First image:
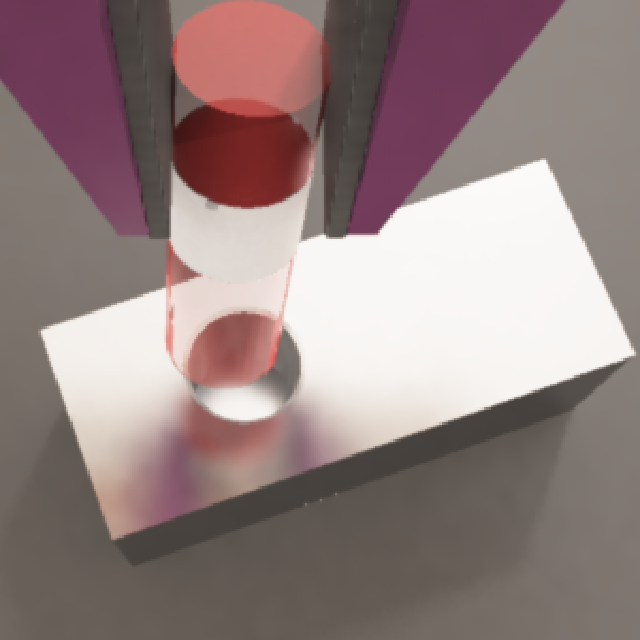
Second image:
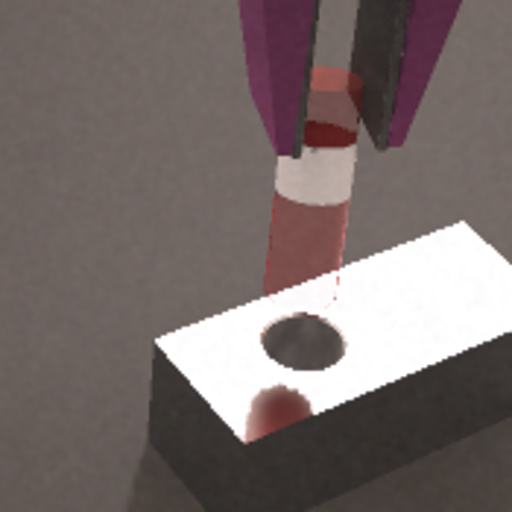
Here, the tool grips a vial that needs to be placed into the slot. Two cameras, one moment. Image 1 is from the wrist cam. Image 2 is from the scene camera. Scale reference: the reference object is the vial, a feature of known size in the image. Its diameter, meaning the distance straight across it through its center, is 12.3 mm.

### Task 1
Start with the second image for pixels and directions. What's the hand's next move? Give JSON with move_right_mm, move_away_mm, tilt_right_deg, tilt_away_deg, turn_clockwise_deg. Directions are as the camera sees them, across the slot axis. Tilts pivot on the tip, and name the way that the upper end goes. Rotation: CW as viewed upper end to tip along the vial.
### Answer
{"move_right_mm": 1.6, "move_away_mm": 3.3, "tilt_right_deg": 1, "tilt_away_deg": -15, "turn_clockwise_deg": 0}
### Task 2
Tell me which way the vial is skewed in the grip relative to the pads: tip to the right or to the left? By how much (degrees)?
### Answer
5° left
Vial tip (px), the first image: [221, 347]
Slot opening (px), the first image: [244, 363]
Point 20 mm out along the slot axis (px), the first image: [245, 298]
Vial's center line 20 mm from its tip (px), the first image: [234, 223]
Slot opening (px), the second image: [304, 341]
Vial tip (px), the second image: [300, 296]
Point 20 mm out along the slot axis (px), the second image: [315, 251]
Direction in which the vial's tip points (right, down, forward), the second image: [-0.11, 0.93, 0.35]
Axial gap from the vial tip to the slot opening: 12.6 mm
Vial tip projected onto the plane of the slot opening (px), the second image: [292, 352]
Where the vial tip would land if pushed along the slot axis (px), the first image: [222, 383]
